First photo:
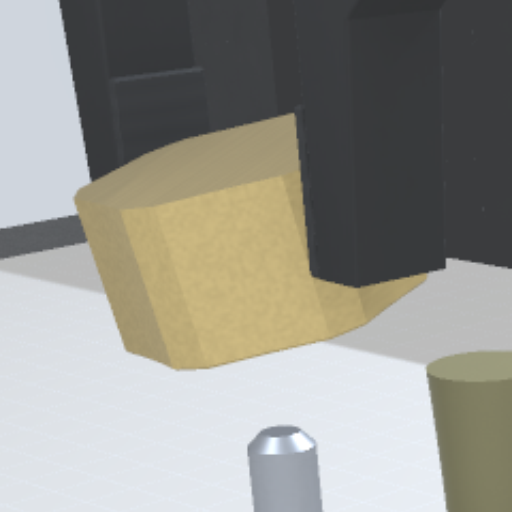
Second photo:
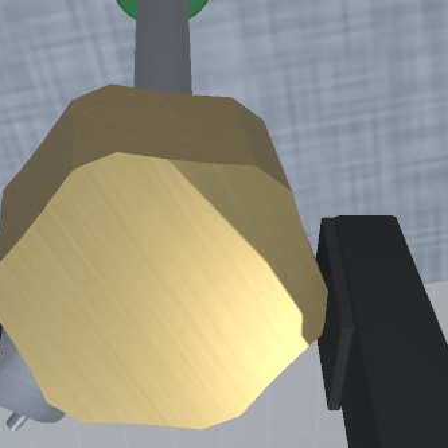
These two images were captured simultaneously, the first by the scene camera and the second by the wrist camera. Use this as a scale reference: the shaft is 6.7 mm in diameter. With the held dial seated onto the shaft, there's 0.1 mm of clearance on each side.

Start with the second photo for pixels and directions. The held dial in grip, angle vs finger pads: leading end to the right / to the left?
left
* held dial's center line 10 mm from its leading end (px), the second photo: [158, 272]
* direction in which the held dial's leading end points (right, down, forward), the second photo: [-0.07, -0.55, 0.83]
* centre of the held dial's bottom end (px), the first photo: [278, 311]
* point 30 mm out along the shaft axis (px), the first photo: [248, 119]
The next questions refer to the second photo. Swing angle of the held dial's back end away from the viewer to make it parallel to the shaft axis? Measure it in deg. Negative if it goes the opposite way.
11
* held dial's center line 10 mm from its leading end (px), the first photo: [247, 210]
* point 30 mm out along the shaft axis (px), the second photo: [164, 348]
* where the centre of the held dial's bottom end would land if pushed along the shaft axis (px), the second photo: [151, 150]
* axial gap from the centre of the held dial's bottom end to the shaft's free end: 12.0 mm
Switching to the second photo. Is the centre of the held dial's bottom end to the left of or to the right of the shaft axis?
left
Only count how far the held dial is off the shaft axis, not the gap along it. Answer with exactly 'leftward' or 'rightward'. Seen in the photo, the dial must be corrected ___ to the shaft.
rightward
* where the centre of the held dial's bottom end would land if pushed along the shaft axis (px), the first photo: [290, 432]
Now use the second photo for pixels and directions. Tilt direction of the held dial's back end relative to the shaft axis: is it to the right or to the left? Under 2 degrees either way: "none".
right
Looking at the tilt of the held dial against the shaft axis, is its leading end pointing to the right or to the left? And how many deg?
left, 4 degrees
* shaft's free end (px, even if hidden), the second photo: [163, 147]
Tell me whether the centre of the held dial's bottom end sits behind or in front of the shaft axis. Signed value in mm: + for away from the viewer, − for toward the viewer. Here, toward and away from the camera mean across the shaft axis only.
0.4
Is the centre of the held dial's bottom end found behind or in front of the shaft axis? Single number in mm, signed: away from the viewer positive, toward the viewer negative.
0.4
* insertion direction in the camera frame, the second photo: [0.00, -0.70, 0.72]
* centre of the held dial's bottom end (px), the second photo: [151, 221]
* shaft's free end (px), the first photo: [280, 431]
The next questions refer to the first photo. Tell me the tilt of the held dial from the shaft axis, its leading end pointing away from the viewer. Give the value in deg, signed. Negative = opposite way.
2
